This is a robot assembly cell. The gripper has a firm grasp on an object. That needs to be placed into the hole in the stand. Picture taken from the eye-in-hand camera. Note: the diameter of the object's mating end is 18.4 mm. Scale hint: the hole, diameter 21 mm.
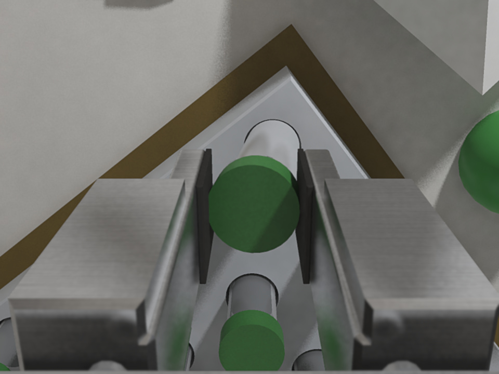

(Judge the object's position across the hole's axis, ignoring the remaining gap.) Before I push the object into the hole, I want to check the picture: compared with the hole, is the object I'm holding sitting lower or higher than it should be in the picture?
higher
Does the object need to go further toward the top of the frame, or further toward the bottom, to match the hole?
Further toward the bottom
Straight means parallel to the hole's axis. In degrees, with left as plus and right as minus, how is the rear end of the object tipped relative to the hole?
+5.7°
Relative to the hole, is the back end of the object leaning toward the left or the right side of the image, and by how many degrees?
Toward the left side, 5.7 degrees
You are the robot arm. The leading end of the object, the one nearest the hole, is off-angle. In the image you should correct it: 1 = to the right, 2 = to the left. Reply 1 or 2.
2
